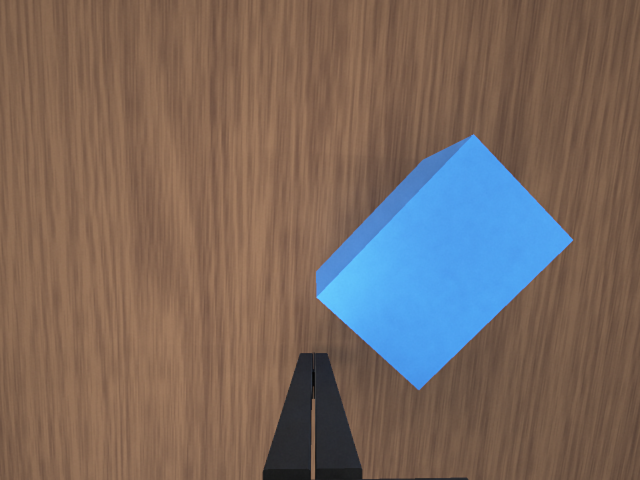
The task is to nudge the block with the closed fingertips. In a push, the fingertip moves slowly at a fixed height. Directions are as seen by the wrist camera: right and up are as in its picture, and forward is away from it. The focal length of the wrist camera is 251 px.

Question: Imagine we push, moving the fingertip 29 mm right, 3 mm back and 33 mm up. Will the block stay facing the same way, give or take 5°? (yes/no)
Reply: yes
